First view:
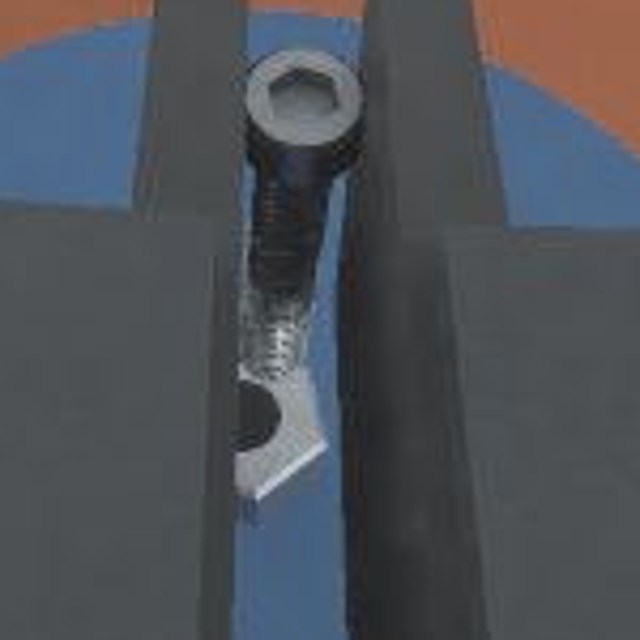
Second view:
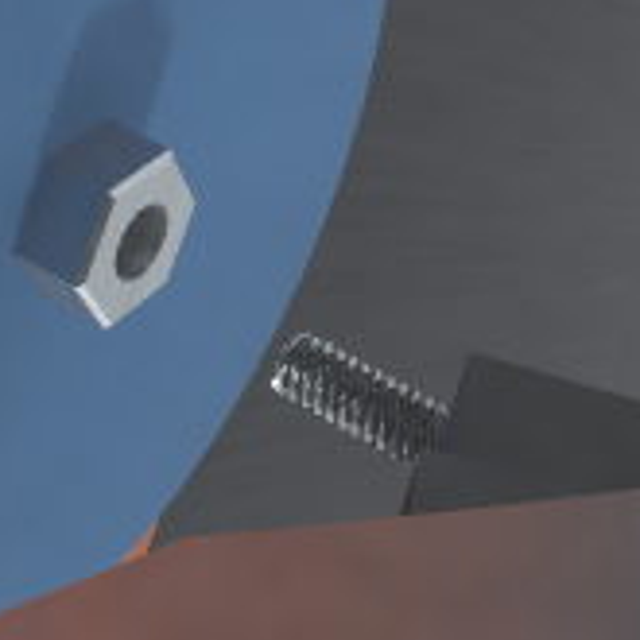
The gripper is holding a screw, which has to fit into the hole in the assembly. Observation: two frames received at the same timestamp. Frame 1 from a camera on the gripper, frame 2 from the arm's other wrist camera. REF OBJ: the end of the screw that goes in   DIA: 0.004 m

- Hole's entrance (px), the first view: (241, 415)
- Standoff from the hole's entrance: 11.9 mm
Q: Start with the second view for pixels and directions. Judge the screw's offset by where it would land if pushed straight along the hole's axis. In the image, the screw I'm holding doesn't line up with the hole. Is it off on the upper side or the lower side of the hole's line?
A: lower
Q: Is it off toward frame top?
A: No
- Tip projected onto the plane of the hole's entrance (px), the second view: (125, 274)
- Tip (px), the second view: (289, 360)
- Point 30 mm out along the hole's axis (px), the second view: (587, 464)
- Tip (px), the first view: (270, 354)
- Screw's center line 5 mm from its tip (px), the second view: (362, 401)
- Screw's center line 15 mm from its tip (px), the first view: (286, 232)
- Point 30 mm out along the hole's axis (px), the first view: (240, 182)
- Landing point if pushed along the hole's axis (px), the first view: (268, 432)
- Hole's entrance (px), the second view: (141, 242)
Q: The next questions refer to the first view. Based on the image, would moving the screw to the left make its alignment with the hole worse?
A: No
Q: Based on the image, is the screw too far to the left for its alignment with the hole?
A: No
